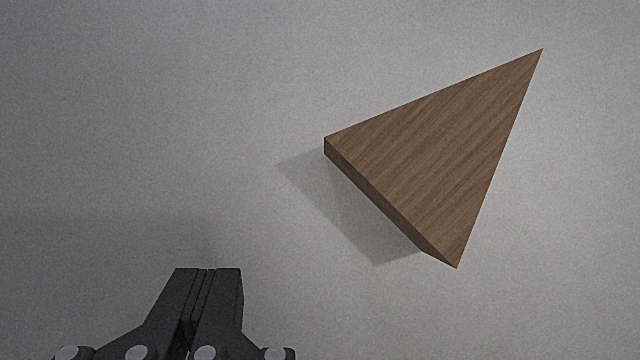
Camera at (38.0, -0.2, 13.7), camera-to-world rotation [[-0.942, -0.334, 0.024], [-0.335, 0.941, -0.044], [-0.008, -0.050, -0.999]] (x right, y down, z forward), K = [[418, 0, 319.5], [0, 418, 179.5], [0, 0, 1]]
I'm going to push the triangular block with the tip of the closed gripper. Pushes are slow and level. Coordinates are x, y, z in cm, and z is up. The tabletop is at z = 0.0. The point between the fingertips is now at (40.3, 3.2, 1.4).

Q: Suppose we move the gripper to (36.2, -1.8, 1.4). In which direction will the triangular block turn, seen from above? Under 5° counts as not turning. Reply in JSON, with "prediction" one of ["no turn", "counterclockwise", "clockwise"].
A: {"prediction": "no turn"}

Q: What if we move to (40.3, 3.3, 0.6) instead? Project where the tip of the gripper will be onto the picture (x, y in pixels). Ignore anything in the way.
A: (216, 283)
